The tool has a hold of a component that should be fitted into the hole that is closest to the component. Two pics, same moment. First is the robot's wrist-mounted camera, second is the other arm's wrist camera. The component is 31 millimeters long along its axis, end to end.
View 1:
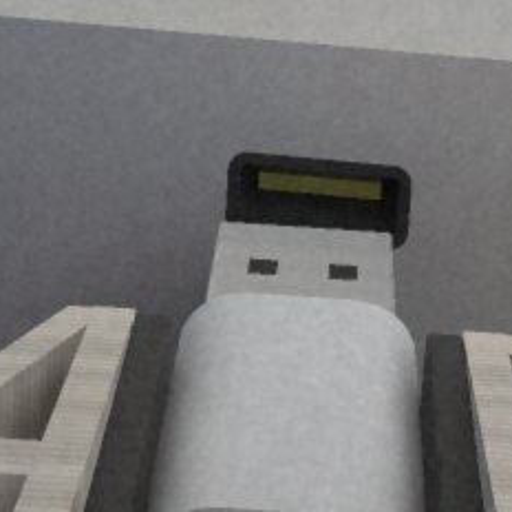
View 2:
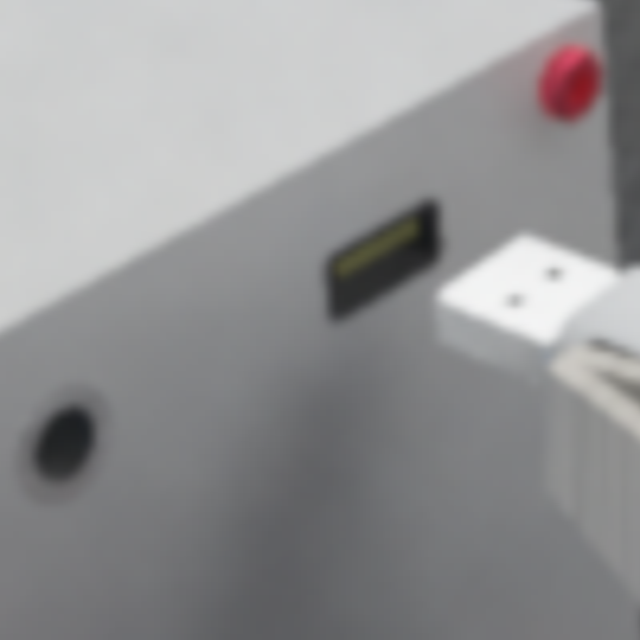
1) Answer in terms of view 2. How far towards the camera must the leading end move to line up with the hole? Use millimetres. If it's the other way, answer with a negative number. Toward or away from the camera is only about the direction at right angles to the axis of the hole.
0

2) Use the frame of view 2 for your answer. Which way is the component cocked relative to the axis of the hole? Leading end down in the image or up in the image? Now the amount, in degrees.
1° up

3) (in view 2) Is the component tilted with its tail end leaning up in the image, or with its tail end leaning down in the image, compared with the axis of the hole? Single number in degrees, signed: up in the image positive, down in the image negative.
-1

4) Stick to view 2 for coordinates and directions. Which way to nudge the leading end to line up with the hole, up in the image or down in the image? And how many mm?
1 mm down

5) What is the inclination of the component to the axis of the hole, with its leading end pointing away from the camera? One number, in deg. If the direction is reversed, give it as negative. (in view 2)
-6

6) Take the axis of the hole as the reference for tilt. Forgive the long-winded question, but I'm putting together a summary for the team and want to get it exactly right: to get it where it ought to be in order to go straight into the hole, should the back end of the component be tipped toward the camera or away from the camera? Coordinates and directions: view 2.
Toward
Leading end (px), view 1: (303, 254)
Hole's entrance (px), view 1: (317, 200)
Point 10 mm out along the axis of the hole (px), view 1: (304, 257)
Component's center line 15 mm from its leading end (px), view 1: (295, 387)
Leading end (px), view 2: (479, 288)
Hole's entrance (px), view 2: (384, 259)
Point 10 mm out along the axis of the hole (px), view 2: (471, 292)
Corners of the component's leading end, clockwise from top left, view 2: (434, 295), (523, 235), (523, 281), (435, 341)
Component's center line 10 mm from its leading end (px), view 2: (576, 327)
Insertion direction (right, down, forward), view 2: [-0.74, -0.26, 0.62]
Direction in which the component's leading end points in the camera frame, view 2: [-0.79, -0.31, 0.52]
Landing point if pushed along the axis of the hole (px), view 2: (383, 252)
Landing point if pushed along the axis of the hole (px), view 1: (318, 192)
